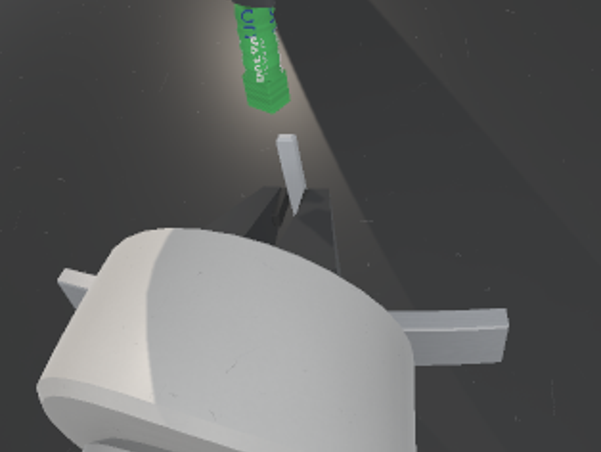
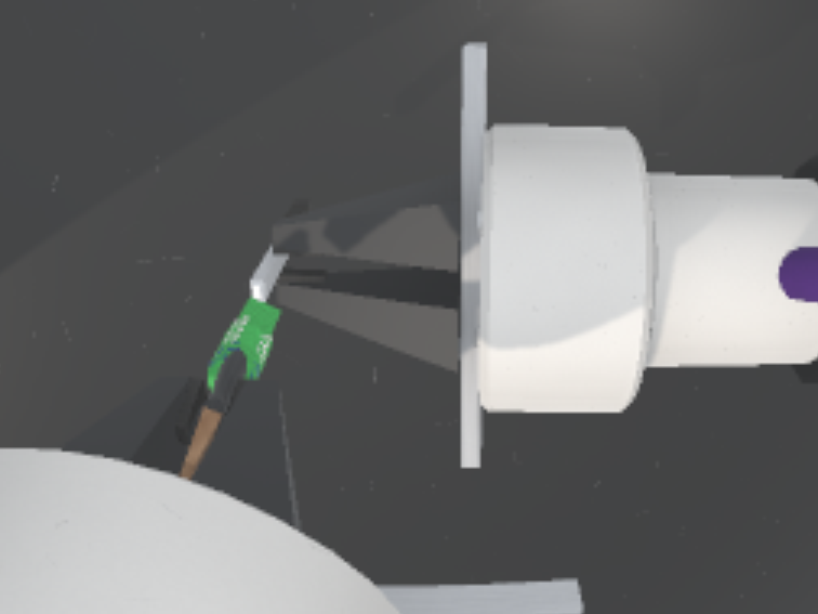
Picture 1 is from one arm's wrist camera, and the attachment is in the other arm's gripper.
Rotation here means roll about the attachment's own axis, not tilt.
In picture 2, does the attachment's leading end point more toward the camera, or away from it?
Away
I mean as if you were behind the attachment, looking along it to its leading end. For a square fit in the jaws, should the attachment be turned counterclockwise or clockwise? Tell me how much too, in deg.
25.4 degrees counterclockwise
